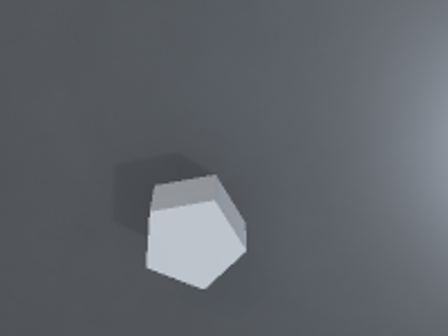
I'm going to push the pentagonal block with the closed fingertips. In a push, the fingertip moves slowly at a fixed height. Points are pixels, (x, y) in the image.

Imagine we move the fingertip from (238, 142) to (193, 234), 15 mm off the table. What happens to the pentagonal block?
It slides along with almost no turn.

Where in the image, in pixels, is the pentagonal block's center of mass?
(193, 230)

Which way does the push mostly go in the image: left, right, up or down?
down
